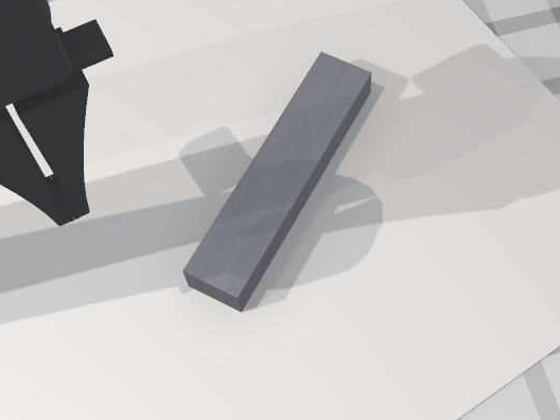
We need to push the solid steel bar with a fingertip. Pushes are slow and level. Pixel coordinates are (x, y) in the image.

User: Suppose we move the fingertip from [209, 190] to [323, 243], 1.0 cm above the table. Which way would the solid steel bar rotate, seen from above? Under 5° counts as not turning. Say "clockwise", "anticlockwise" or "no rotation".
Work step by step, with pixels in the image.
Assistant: In the image, it goes mostly right.
The center of mass is at [283, 175].
The push's line passes below the center of mass.
Pushing right, below the center of mass, turns it counterclockwise.
Answer: anticlockwise
